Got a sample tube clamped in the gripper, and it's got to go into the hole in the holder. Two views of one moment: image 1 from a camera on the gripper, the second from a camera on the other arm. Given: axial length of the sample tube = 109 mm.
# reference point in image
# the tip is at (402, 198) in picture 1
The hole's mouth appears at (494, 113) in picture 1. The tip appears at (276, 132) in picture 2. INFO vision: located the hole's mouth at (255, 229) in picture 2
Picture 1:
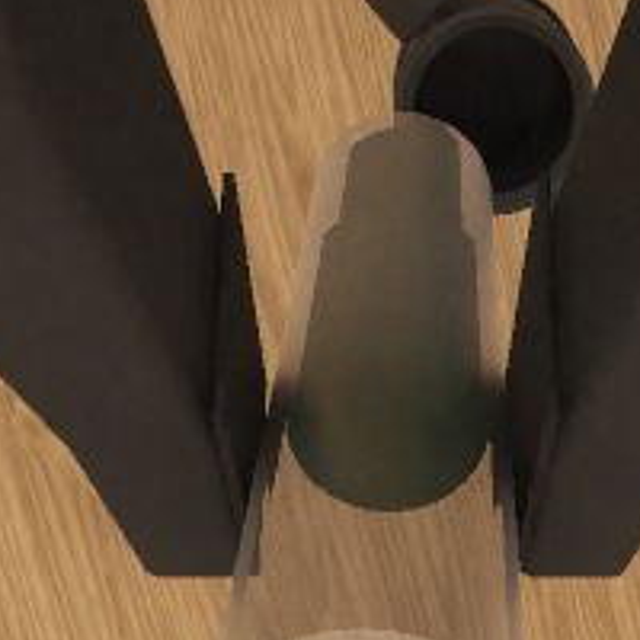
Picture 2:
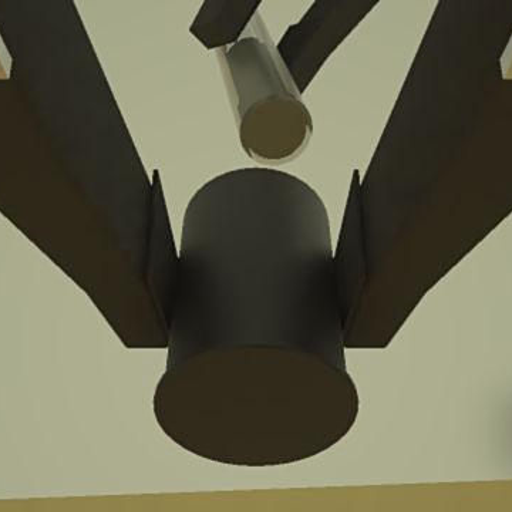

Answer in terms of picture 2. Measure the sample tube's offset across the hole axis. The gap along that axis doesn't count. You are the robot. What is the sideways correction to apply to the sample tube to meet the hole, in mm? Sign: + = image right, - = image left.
-6.0 mm
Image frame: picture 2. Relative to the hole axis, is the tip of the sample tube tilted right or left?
right
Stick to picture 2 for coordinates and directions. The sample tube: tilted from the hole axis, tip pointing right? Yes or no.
yes
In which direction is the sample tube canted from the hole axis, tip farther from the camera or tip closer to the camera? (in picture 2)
closer
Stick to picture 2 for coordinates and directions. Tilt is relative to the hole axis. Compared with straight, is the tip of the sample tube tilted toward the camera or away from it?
The tip is tilted 7° toward the camera.
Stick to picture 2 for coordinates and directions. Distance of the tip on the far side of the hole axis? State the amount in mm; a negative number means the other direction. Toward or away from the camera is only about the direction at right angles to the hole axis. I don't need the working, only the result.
+12.5
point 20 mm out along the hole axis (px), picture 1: (497, 129)
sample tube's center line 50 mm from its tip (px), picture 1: (391, 374)
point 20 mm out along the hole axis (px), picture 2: (255, 178)
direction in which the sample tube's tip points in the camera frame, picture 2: [0.14, 0.65, -0.74]
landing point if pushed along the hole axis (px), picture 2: (282, 269)
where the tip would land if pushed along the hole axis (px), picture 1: (412, 134)
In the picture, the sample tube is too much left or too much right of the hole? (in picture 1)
Too much left
